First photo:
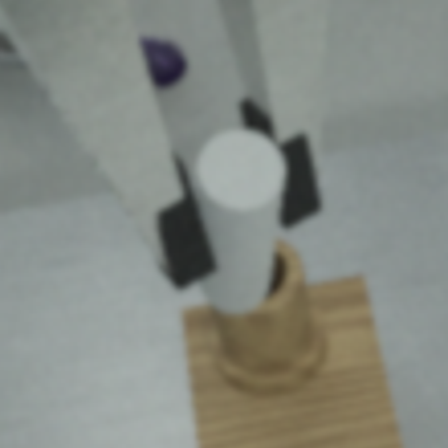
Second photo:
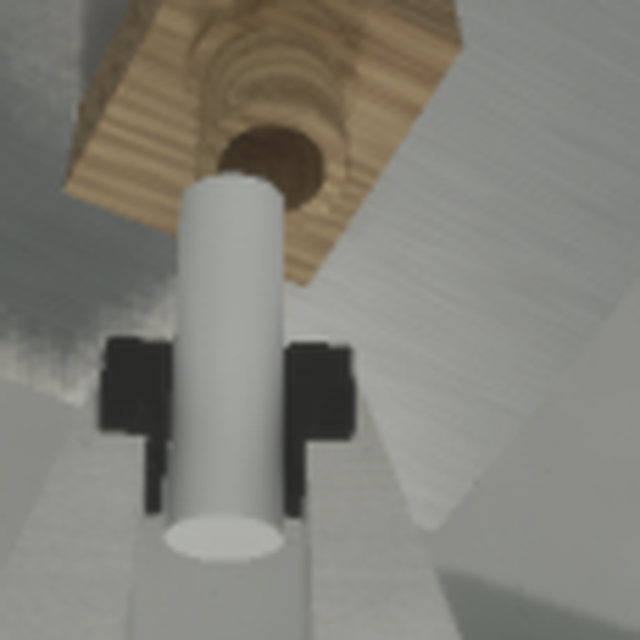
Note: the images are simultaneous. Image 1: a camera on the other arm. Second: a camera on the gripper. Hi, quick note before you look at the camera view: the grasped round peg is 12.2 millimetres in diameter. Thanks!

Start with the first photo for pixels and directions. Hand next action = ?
Swing the grasped round peg's back end 7° left and 19° farther from the camera, pivoting on its tip. Shift the grasped round peg 3.4 mm right and 3.8 mm farther from the camera. Then guide it straight in.
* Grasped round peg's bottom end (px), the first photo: (234, 280)
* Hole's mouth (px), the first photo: (252, 272)
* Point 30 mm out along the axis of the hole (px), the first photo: (223, 153)
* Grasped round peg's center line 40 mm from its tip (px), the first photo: (240, 176)
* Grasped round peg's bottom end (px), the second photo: (232, 204)
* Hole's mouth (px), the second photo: (272, 170)
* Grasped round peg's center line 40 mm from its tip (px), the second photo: (224, 518)
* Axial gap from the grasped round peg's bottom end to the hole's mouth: 3.9 mm
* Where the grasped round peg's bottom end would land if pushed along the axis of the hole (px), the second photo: (233, 186)
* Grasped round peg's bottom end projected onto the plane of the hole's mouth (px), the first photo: (238, 294)
